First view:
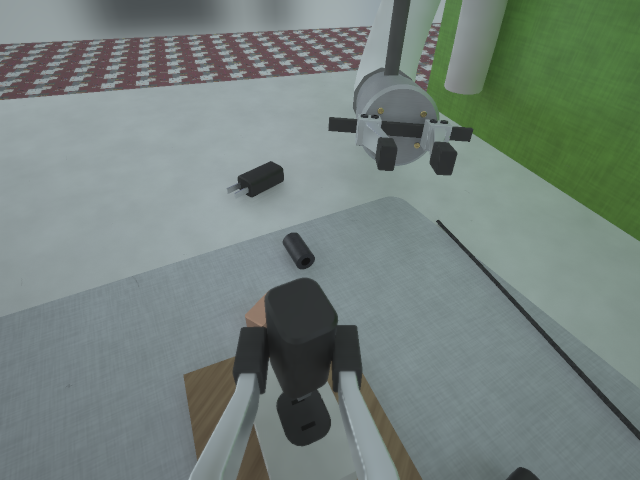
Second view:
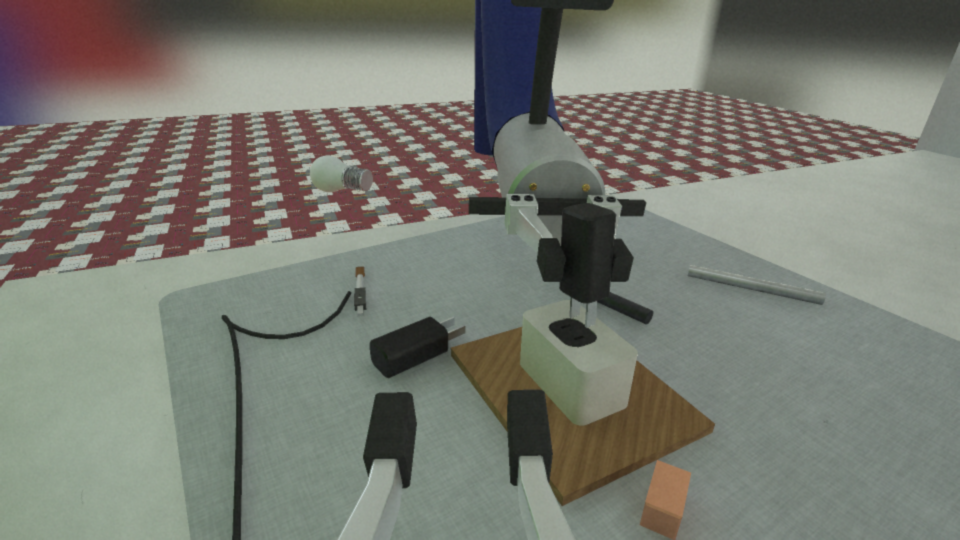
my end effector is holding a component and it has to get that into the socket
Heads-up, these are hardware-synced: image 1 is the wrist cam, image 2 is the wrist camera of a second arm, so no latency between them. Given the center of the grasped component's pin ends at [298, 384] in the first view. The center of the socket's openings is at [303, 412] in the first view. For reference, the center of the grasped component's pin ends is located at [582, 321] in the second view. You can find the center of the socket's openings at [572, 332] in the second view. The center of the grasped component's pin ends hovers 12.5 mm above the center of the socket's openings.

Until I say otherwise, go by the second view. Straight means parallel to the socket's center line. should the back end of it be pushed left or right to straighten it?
right
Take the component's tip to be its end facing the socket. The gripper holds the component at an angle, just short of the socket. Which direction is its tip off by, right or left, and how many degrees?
Right, 3 degrees
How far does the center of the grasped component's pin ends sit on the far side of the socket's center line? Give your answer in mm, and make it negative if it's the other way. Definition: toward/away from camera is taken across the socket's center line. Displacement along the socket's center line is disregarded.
-6
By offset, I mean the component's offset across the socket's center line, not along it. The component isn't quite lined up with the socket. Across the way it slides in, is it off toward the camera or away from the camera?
toward
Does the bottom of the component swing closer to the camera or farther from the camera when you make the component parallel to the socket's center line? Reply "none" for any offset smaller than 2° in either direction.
farther
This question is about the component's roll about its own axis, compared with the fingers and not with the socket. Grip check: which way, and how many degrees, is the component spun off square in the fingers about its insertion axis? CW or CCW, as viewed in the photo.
CCW 26°
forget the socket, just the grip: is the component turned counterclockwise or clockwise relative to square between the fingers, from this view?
counterclockwise
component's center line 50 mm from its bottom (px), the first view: [300, 327]
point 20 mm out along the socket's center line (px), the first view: [302, 392]
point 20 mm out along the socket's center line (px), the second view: [576, 302]
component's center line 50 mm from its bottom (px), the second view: [587, 235]
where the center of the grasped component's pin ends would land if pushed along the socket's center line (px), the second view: [579, 339]
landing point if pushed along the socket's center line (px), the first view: [298, 397]
